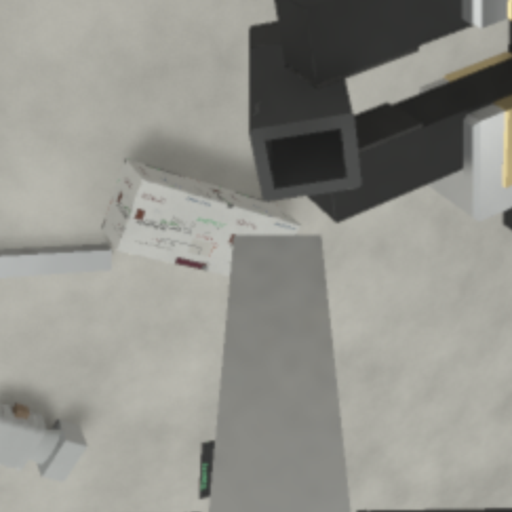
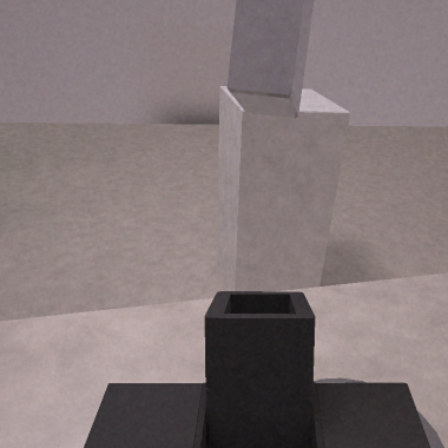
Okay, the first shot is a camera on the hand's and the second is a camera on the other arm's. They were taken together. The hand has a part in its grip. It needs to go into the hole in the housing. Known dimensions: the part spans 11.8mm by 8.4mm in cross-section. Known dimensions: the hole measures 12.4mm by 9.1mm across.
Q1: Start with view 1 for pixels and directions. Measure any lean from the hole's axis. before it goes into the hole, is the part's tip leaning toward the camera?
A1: no
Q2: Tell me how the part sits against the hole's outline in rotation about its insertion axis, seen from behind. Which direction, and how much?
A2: Clockwise, 9 degrees
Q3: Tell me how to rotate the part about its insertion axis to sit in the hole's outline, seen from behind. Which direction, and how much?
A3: Counterclockwise, 9 degrees
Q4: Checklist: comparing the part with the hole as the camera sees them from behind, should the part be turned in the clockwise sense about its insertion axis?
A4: No
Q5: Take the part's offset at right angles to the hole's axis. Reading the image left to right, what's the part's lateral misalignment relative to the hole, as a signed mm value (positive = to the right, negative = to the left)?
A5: -5.5 mm
